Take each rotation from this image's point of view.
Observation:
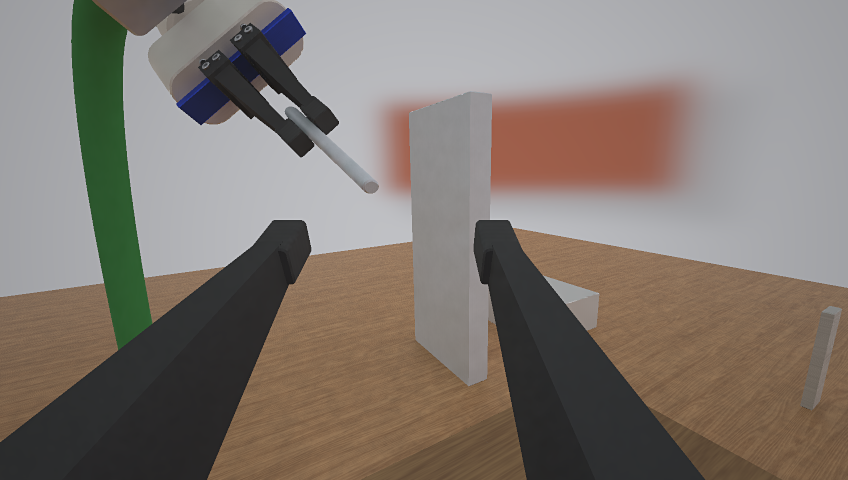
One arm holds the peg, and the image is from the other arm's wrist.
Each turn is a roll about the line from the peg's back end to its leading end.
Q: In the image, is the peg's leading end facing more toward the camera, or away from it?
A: Toward
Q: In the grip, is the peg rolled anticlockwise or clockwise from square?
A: Anticlockwise
